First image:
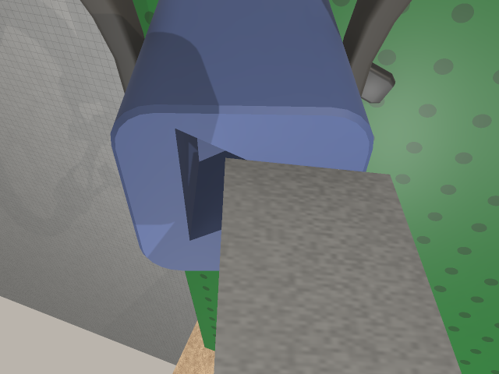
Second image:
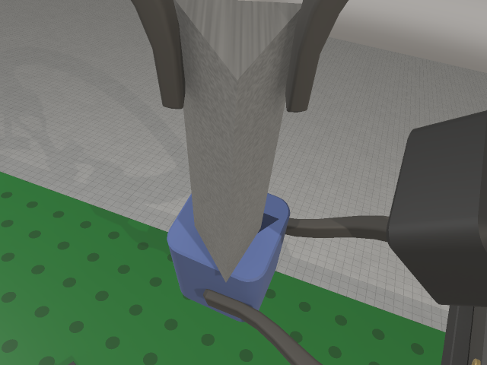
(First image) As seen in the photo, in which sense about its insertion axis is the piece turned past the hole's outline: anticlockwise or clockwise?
anticlockwise

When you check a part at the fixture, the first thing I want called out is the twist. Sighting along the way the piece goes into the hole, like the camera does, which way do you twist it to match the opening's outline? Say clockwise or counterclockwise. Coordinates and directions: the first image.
clockwise

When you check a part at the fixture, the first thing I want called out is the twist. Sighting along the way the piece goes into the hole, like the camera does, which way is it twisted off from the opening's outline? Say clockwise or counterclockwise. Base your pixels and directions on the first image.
counterclockwise

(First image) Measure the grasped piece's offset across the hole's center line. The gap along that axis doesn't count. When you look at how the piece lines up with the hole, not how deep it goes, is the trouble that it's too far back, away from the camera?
Yes

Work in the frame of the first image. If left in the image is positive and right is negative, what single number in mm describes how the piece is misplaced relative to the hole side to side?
-12.0 mm

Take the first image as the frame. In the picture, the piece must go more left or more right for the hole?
More left
